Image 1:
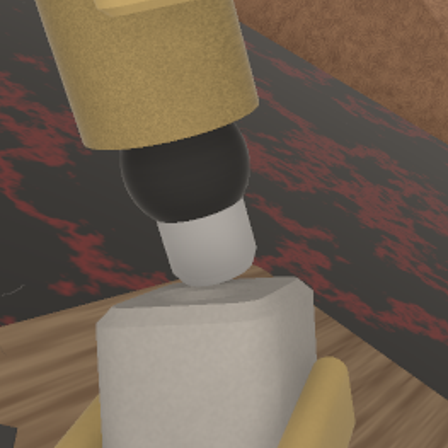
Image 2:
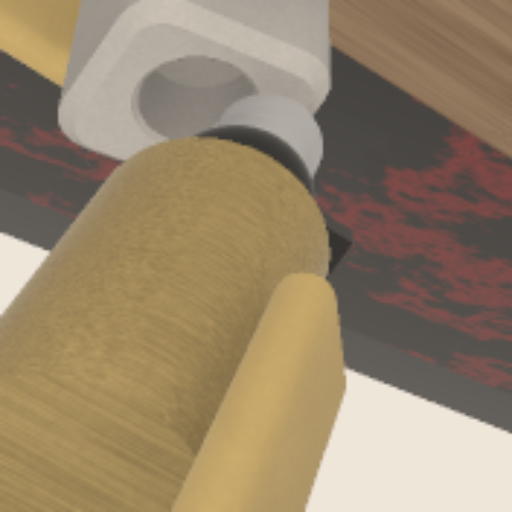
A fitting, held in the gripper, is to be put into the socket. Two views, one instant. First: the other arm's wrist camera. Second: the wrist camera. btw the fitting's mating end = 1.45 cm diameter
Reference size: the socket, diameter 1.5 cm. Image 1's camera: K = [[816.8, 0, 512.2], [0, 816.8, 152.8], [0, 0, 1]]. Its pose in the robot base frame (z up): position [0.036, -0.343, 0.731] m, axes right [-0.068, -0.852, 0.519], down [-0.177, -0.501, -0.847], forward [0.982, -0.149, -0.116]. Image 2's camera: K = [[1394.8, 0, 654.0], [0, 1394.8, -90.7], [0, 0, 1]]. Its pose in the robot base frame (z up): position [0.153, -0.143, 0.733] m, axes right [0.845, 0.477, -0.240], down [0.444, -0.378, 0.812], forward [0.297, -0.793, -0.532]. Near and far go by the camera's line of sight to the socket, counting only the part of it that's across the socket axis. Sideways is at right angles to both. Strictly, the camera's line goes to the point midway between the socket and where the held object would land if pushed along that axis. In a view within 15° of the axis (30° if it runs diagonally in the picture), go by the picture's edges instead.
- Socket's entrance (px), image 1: (204, 291)
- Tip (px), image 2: (273, 134)
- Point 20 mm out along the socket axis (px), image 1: (197, 171)
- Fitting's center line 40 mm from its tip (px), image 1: (153, 51)
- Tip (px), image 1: (218, 269)

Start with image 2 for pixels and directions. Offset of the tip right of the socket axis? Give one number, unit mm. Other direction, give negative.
10
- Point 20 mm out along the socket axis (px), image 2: (187, 211)
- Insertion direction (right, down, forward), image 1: [0.05, 1.00, 0.01]
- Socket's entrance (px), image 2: (196, 105)
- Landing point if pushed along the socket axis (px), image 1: (218, 281)

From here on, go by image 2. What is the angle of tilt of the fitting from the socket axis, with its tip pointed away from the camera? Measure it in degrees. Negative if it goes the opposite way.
13.3
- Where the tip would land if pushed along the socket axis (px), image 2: (273, 124)

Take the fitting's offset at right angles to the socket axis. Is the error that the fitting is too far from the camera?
Yes

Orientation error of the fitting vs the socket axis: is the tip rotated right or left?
Right
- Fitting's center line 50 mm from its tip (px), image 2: (144, 359)
